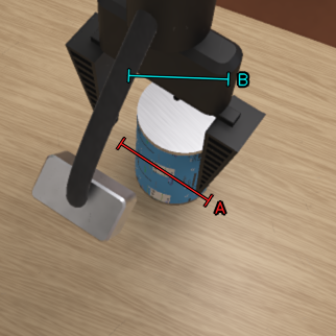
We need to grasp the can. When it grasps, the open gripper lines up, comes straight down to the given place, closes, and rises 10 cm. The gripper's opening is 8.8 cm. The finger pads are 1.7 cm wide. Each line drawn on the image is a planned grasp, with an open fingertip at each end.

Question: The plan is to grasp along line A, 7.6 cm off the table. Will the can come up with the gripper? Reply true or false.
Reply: false
